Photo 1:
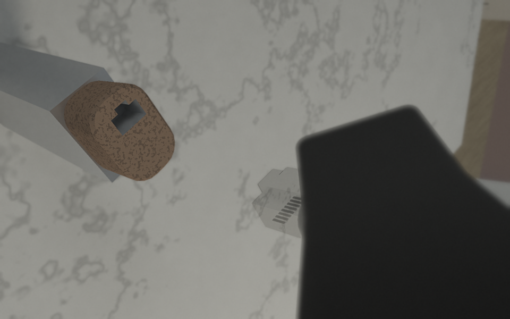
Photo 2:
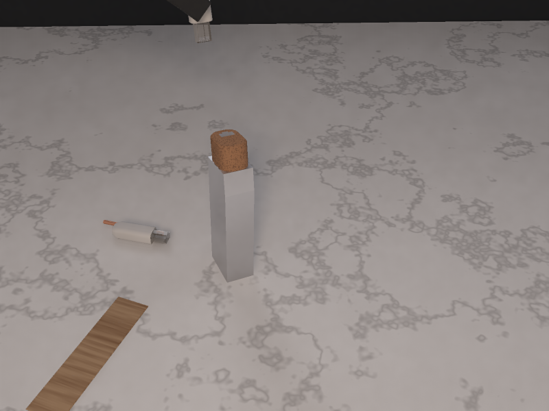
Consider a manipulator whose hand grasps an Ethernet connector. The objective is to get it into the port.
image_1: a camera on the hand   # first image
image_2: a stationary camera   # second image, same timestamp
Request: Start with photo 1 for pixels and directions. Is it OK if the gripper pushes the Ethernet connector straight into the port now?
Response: Not yet. Tilt the Ethernet connector's tail end 3° down in the image and 6° away from the camera, pivoting on its tip. Roll it 5° counterclockwise, as seen from its tail end. Move the Ethernet connector 10.7 mm up in the image and 8.0 mm away from the camera. Then guide it straight in.
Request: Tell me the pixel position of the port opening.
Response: (129, 117)
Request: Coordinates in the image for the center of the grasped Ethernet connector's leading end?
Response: (275, 196)
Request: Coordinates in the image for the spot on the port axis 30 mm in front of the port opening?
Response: (178, 127)
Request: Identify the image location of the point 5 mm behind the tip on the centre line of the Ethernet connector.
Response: (292, 200)
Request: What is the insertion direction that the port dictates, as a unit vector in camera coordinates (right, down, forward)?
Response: [-0.70, -0.17, 0.69]
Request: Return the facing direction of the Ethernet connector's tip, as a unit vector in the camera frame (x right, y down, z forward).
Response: [-0.64, -0.10, 0.76]
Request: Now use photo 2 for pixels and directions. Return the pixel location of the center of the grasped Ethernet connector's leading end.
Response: (203, 41)
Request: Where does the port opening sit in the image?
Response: (226, 134)
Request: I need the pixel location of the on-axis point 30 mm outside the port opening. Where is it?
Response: (224, 100)
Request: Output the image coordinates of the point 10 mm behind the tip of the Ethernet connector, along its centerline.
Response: (201, 28)
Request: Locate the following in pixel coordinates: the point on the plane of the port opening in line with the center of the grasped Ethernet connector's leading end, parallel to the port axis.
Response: (211, 137)
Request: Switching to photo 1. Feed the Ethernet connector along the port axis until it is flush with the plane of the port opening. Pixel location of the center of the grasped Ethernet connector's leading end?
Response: (100, 142)
